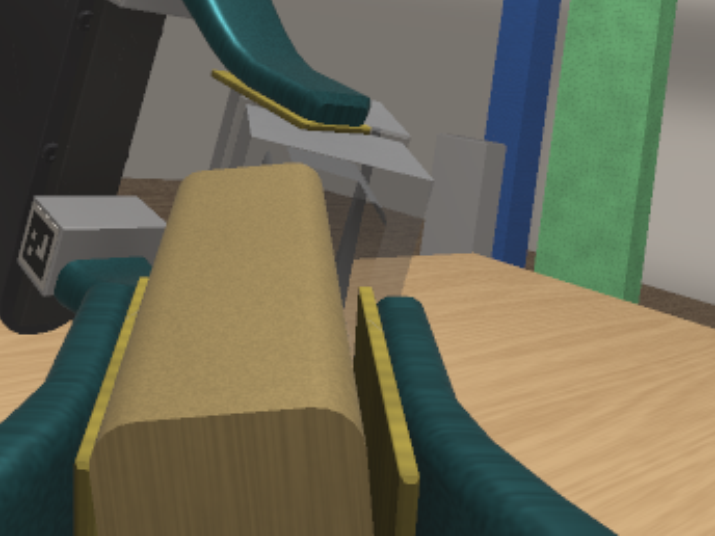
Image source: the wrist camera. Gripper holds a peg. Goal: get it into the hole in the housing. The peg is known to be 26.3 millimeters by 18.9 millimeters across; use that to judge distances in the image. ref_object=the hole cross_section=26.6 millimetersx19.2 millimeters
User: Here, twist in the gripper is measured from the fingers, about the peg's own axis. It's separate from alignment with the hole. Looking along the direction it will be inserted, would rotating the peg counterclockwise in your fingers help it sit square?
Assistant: No
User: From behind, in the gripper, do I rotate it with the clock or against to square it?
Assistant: with
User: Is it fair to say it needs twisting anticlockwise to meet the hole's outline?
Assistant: No
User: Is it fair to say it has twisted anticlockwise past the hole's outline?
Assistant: Yes
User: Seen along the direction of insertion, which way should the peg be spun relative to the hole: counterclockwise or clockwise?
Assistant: It should be spun clockwise.
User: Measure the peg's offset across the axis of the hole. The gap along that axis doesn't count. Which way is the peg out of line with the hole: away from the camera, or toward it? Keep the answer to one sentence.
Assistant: It is out of line toward the camera.
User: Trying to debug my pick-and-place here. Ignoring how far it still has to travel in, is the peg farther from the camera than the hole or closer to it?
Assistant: Closer
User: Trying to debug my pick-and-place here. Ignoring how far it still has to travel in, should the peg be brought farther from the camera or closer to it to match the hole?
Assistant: Farther
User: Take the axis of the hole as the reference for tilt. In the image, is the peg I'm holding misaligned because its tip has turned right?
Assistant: Yes
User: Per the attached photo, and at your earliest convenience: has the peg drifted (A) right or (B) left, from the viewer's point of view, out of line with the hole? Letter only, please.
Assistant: B
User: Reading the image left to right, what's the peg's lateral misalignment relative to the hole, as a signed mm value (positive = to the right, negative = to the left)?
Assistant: -8 mm
